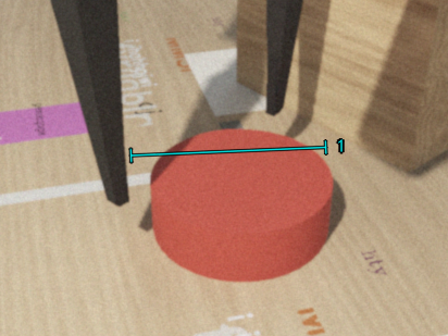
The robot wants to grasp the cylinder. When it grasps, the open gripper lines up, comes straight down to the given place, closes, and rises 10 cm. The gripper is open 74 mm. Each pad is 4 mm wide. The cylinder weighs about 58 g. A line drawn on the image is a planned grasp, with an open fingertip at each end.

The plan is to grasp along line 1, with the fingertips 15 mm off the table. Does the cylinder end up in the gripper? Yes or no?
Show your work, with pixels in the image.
Open fingertips: (131, 155) and (325, 147)
Way in: clear.
The fingers overlap it by 5 mm from their tips.
They meet a corner or a slope.
That's too steep for friction to hold.
Answer: No
